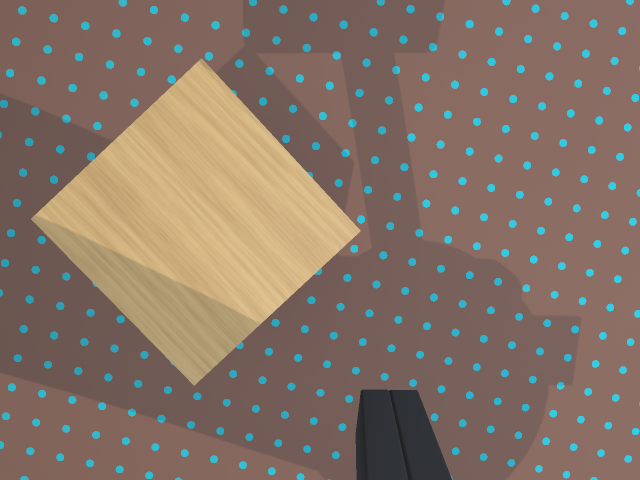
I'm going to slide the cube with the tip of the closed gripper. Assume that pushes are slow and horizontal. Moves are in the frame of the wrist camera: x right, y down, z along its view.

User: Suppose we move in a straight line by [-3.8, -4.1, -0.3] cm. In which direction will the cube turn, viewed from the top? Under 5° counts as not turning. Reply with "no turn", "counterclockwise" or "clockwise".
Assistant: no turn
